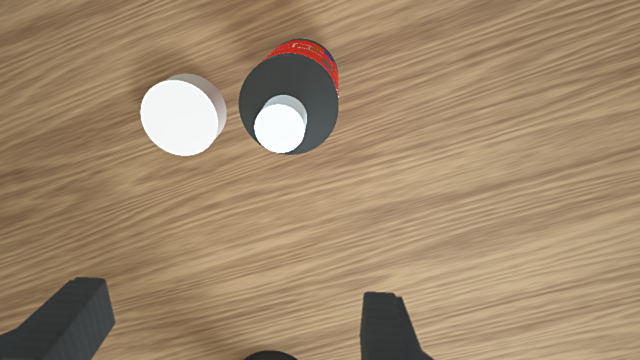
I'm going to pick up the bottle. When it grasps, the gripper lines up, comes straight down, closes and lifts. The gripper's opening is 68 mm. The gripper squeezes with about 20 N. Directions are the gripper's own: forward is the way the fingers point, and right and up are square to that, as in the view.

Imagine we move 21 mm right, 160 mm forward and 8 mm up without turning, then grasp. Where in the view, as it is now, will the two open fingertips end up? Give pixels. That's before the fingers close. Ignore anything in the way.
(271, 115) and (382, 120)

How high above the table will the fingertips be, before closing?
129 mm

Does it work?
No

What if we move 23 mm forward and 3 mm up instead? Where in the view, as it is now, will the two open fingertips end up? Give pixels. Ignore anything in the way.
(145, 246) and (358, 256)
